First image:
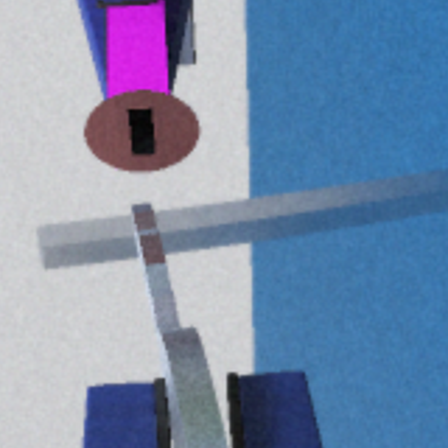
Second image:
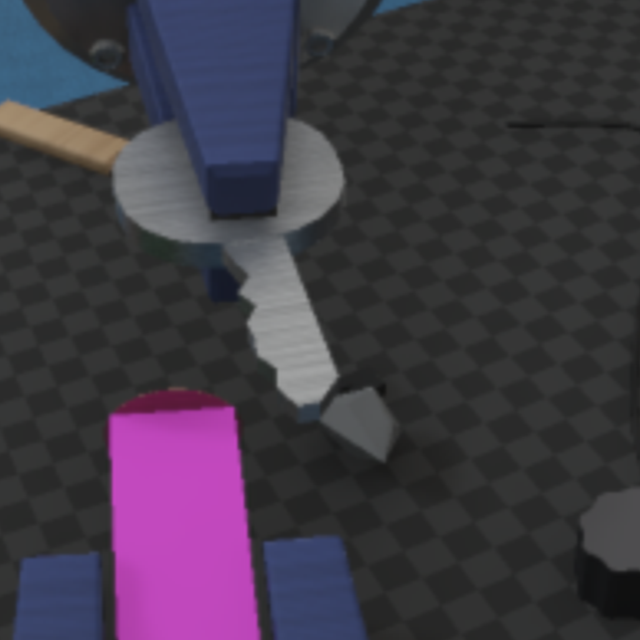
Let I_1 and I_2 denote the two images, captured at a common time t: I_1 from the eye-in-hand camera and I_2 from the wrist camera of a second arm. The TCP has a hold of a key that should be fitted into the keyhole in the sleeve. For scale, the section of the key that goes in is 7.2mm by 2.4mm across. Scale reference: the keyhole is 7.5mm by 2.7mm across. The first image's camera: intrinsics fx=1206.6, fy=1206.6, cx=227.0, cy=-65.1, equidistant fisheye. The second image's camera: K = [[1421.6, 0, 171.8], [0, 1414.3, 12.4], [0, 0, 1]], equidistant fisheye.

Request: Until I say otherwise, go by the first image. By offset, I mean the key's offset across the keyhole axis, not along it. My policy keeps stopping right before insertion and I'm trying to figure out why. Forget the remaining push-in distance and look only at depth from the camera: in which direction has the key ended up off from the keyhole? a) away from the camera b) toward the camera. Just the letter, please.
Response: a
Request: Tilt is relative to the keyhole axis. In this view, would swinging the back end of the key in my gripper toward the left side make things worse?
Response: No
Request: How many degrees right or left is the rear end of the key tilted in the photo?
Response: 7° right.
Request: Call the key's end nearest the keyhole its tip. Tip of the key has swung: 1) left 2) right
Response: 1
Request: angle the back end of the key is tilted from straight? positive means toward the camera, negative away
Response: +7°
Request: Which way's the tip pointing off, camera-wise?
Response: Away from the camera.
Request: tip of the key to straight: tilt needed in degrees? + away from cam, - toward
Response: -7°
